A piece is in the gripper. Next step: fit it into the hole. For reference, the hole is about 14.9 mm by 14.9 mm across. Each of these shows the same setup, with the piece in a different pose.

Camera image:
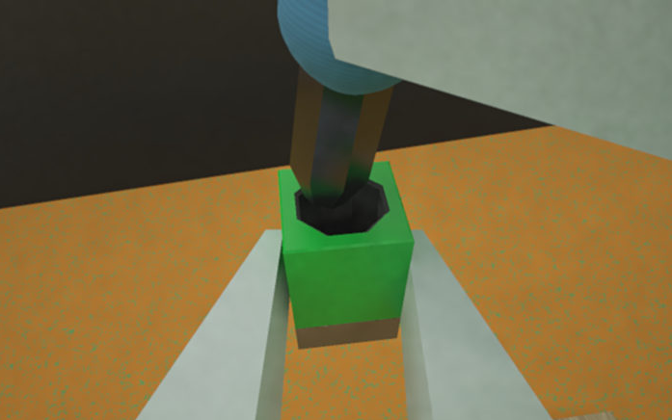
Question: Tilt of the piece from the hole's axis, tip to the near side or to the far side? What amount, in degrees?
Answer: 3 degrees to the near side

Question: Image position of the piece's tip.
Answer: (325, 195)

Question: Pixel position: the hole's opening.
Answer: (341, 201)

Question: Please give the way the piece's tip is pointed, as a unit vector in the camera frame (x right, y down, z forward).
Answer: [-0.17, 0.64, 0.75]

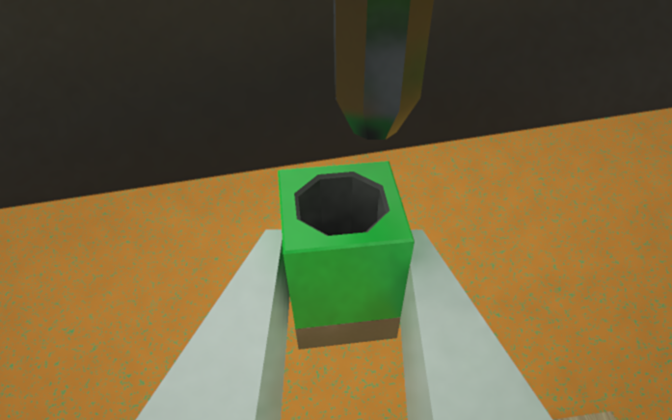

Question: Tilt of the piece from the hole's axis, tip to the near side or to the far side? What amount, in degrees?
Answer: 3 degrees to the near side

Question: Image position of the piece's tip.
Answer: (374, 128)

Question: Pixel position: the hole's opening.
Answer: (341, 201)

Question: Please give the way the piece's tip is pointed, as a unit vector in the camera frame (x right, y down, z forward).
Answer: [0.00, 0.65, 0.76]

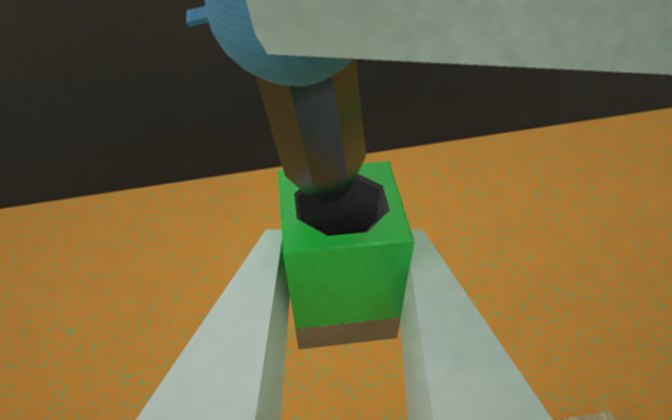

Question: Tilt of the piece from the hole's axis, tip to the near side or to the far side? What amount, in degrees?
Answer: 0 degrees

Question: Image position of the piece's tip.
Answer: (328, 187)

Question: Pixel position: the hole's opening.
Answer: (341, 201)

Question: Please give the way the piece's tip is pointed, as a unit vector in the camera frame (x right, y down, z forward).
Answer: [0.13, 0.60, 0.79]

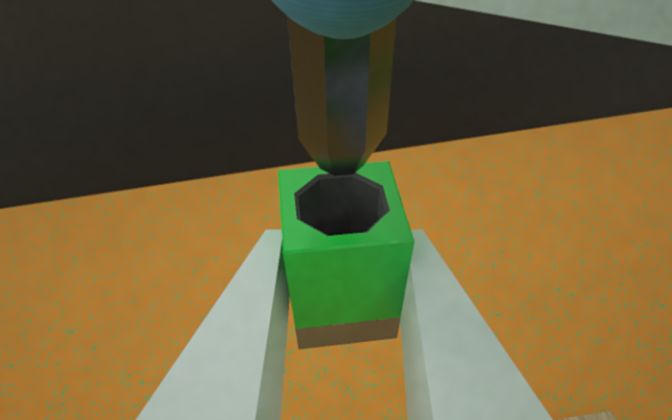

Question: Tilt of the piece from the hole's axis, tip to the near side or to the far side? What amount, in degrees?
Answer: 0 degrees

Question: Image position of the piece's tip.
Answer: (340, 161)

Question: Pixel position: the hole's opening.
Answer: (341, 201)

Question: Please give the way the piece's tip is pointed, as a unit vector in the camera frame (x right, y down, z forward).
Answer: [0.00, 0.61, 0.79]

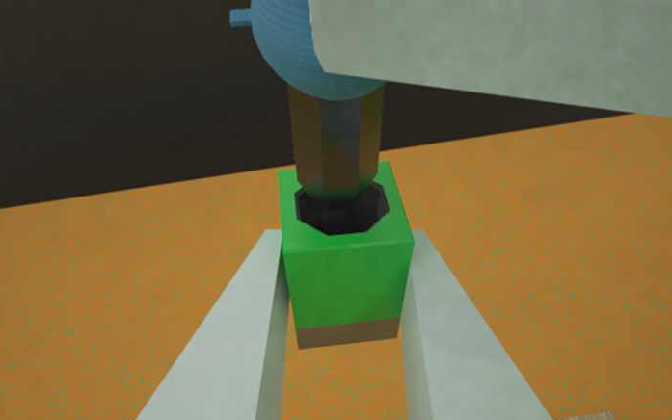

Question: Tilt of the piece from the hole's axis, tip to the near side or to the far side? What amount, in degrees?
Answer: 0 degrees

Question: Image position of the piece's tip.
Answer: (336, 197)

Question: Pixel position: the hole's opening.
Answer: (341, 201)

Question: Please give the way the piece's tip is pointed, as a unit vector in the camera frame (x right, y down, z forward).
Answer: [0.00, 0.61, 0.79]

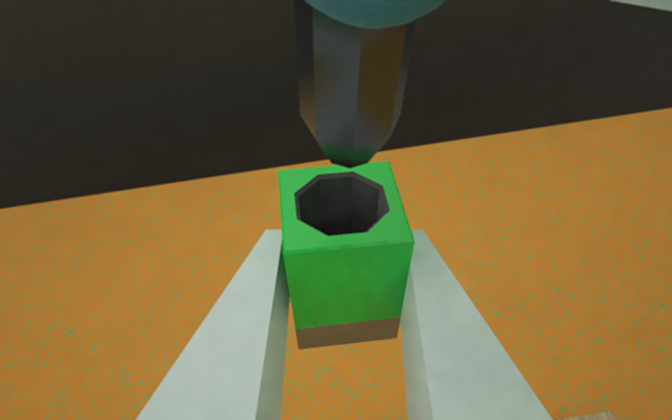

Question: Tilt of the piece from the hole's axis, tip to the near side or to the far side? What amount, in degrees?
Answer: 6 degrees to the far side

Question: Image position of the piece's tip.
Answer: (348, 150)

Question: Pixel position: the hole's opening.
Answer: (341, 201)

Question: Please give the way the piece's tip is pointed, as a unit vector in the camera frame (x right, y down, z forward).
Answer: [-0.04, 0.52, 0.85]

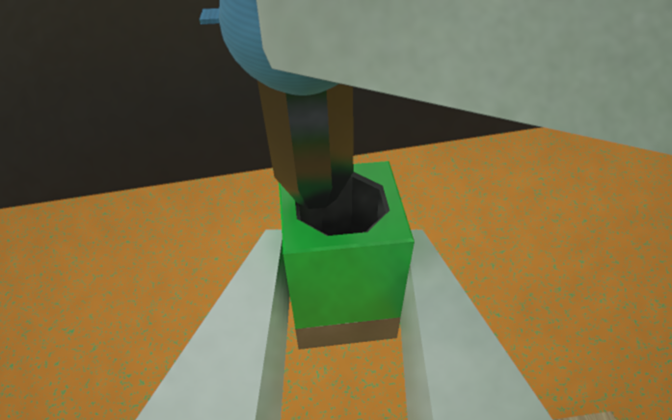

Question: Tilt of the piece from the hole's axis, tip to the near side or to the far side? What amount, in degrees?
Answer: 2 degrees to the near side

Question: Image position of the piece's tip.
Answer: (316, 195)

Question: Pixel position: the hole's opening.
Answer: (341, 201)

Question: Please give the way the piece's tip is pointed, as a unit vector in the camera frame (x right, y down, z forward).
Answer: [0.02, 0.64, 0.77]

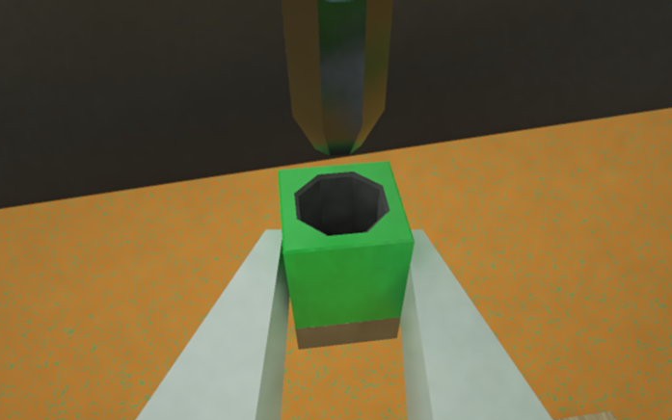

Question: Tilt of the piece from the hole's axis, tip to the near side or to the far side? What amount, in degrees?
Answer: 0 degrees

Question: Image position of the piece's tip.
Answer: (337, 141)

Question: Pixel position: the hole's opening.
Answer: (341, 201)

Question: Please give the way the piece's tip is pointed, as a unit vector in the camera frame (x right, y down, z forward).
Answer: [0.00, 0.61, 0.79]
